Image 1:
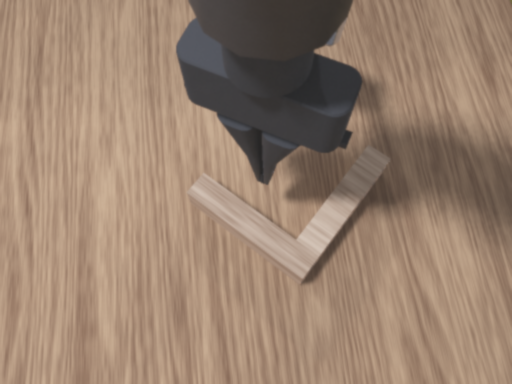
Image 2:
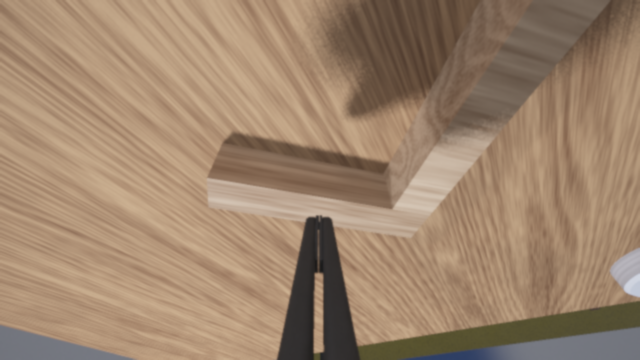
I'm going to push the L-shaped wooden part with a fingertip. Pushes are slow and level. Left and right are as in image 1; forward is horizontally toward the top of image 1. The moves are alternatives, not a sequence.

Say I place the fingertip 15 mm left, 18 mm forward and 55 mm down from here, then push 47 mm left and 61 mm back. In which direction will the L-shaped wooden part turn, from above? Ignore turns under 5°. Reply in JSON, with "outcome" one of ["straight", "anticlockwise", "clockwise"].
{"outcome": "anticlockwise"}

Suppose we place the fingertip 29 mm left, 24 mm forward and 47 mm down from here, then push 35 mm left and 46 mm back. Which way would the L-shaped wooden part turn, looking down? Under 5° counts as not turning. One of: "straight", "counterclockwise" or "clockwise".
counterclockwise

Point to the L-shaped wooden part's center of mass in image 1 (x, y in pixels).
(294, 216)

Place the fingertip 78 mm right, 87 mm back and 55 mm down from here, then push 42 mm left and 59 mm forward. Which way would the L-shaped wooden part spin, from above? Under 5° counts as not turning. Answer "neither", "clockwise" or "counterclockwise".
neither

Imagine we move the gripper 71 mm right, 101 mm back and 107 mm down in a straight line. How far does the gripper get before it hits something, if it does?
About 54 mm

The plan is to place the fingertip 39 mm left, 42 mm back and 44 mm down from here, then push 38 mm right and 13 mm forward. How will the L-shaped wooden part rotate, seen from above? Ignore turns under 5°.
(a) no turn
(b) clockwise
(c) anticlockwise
a

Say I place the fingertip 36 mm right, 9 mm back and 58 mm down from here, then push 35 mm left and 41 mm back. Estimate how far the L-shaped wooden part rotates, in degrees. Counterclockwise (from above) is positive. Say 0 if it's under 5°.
0

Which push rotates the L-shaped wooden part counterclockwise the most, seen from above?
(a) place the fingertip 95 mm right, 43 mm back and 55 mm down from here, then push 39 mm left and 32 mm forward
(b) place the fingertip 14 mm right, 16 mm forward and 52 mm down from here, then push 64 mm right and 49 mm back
(a)

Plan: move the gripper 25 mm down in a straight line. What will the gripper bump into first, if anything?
Nothing

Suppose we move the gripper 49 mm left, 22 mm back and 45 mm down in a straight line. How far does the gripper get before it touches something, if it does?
About 50 mm

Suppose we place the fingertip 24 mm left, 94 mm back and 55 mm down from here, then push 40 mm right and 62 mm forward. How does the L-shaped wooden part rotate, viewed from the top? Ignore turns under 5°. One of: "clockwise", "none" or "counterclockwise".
none

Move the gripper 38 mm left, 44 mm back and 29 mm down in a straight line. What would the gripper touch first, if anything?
Nothing

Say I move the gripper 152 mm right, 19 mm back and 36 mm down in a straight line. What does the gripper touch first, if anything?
Nothing

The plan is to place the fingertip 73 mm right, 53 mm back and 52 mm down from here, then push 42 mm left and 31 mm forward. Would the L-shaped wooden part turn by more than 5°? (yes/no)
no
